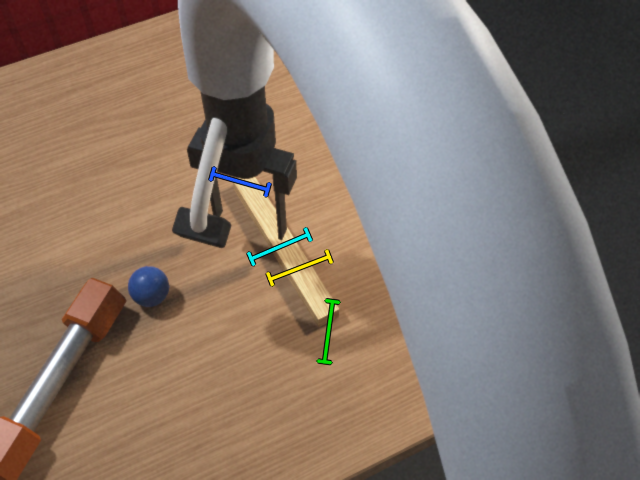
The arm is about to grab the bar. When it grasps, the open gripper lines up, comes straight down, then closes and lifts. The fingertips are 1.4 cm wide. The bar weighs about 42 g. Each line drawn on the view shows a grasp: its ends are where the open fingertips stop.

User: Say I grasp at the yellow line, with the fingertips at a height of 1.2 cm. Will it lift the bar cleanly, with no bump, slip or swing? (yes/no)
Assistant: yes
